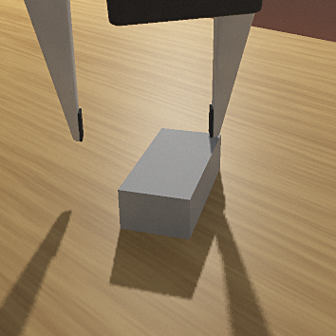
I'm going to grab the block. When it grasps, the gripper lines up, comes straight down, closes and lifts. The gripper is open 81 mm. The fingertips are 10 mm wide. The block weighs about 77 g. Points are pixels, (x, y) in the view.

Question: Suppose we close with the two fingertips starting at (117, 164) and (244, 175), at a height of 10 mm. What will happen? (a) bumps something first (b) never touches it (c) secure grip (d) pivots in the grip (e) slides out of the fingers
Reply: c
